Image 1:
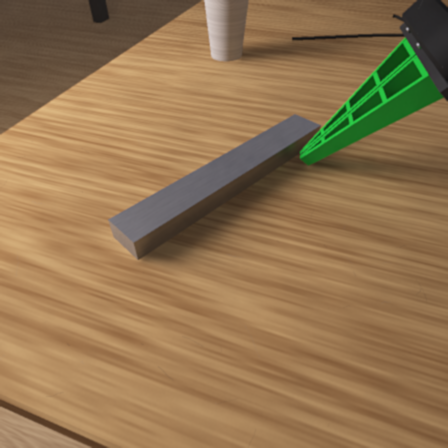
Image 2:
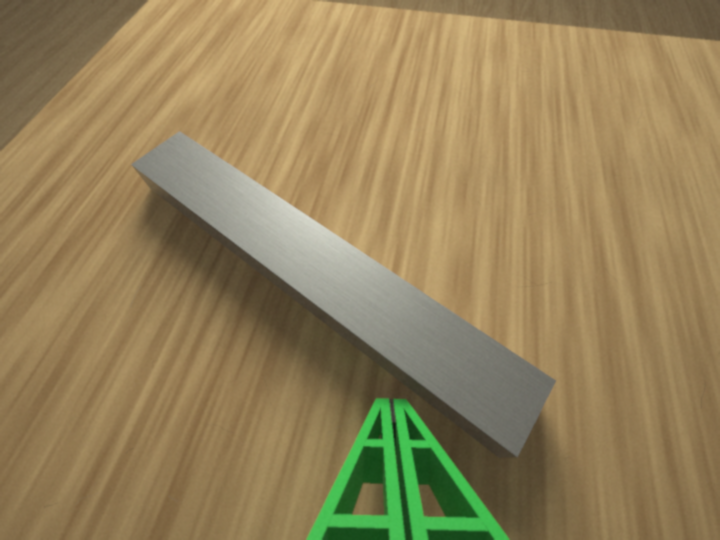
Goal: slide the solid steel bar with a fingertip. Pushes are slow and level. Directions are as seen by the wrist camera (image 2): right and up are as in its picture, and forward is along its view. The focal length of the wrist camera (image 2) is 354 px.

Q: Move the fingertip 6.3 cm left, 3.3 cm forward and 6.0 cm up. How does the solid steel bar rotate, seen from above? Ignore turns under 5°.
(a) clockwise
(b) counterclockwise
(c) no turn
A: c

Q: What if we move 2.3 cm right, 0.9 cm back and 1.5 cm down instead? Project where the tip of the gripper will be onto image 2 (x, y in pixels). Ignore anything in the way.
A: [453, 461]
